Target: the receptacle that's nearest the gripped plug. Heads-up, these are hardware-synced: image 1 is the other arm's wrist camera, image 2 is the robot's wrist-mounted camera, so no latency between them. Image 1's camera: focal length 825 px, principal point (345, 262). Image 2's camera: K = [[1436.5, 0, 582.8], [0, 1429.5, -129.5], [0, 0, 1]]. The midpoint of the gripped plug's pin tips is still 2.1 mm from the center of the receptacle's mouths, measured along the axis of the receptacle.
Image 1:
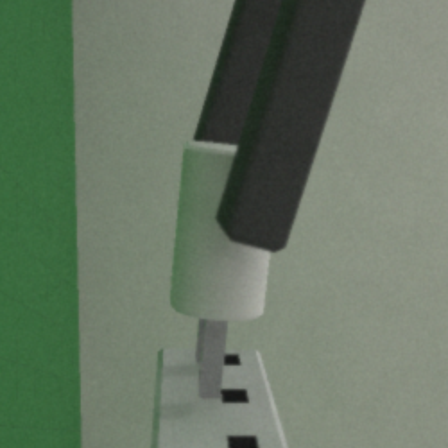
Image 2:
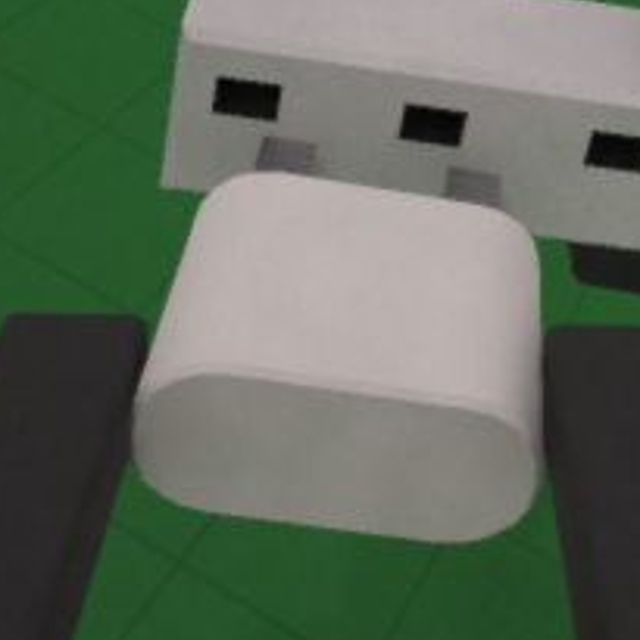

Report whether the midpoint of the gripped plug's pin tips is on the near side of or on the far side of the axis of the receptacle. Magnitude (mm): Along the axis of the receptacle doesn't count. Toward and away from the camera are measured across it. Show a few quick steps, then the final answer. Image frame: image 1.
Image 1: leading end at (206, 376), receptacle at (231, 376)
Image 2: leading end at (380, 166), receptacle at (340, 112)
Let g be the gap along the axis, d the offset away from image 1's camera, and s the offset to the right in image 1
s ≈ -5.0 mm
In image 1 it looks -0.1 mm out along the axis: 0.94 g + 0.34 d + 0.01 s = -0.1
In image 2 it looks 5.5 mm across the axis (right is positive): -0.99 d + 0.11 s = 5.5
Solving: g = 2.2 mm, d = -6.1 mm
So: near side, 6.1 mm
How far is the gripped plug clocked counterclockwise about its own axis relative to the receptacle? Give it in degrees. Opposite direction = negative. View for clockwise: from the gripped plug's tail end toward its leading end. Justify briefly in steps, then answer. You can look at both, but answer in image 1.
Across its leading end, its midline runs from (196, 375) to (216, 376)
Matched to the receptacle, that would run from (196, 375) to (216, 376)
So it's rolled about 0°
So: 0
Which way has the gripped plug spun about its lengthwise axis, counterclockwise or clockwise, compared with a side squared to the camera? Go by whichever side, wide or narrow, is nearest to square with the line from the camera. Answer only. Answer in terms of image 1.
counterclockwise
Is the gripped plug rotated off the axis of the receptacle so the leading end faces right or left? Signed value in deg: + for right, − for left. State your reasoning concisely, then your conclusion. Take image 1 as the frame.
Leading end at (206, 376)
30 mm back along its center line: (221, 230)
If it were straight, that would be at (213, 231)
The difference has a component of 7.8 px right
At about 5.15 px/mm, that's 7.8 / 5.15 = 1.5 mm
Its tail end leans asin(1.5 / 30) = 3° that way, so its leading end points left
So: -3
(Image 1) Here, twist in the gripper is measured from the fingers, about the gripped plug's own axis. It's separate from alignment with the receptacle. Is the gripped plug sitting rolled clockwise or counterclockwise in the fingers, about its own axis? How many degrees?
clockwise, 6°
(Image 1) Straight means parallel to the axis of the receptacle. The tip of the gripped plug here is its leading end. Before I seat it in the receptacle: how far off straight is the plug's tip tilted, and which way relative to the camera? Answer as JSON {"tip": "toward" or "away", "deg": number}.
{"tip": "toward", "deg": 3}
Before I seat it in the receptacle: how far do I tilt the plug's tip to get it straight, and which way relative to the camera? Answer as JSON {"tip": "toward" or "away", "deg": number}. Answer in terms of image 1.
{"tip": "away", "deg": 3}
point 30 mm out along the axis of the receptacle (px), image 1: (238, 237)
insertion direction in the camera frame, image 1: [-0.08, 0.98, 0.20]
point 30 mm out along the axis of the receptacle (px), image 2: (317, 288)
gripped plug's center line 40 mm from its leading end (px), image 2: (344, 409)
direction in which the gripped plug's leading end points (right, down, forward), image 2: [-0.05, -0.38, 0.92]
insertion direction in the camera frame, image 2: [-0.08, -0.43, 0.90]
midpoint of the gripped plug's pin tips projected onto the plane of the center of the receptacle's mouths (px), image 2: (381, 155)
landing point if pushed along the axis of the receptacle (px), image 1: (206, 386)
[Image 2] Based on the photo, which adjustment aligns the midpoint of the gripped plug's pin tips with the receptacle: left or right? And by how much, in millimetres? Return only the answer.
left, 5.3 mm
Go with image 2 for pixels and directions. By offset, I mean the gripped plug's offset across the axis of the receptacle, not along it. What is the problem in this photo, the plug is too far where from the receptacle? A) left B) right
B
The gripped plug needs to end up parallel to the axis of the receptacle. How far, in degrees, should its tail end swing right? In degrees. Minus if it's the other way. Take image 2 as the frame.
2
